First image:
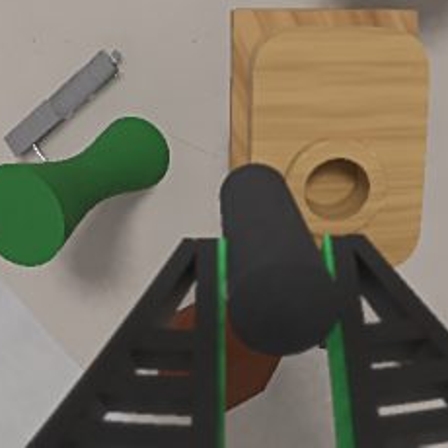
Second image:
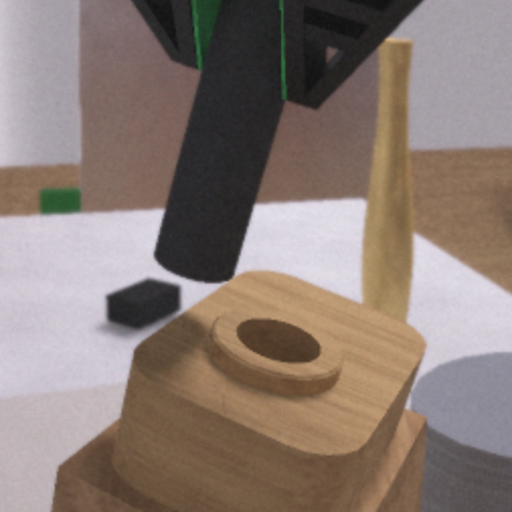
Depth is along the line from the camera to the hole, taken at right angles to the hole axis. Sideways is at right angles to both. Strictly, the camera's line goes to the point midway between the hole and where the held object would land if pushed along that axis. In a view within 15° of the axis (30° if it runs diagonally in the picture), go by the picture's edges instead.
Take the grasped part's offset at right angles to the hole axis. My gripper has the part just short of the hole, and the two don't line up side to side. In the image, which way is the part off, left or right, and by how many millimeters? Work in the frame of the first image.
Left, 12.2 mm
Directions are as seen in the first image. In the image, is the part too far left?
Yes
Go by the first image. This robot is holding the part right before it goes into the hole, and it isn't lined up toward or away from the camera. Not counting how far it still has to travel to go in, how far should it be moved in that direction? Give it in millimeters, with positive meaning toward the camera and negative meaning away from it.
-6.1 mm
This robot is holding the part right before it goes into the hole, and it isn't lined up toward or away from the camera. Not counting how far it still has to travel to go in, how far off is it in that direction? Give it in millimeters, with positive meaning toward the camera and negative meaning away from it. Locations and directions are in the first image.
+6.1 mm
